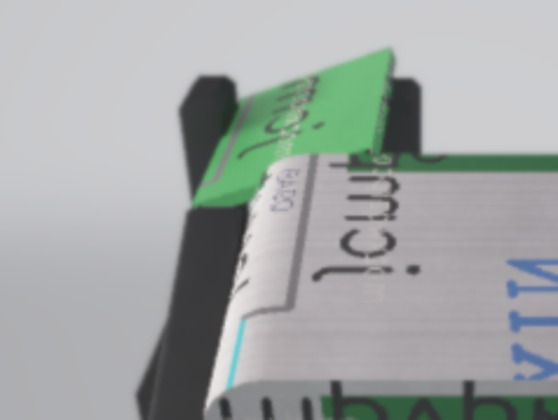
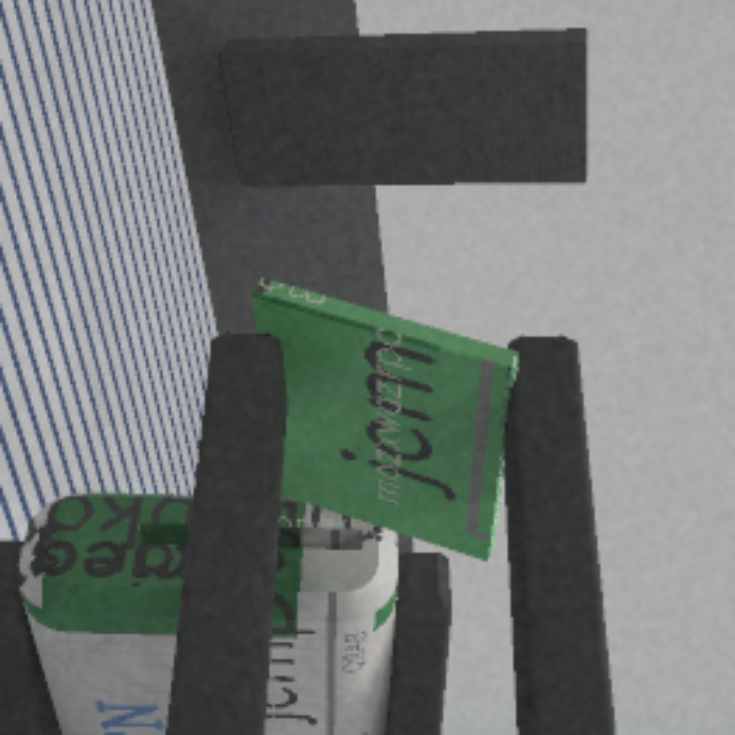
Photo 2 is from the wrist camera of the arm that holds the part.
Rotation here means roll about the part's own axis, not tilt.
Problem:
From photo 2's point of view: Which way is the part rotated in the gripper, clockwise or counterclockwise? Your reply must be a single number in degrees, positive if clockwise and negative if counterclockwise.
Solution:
+20

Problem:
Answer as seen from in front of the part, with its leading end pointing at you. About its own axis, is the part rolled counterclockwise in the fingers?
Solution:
Yes

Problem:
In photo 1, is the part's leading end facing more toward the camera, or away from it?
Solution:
Toward
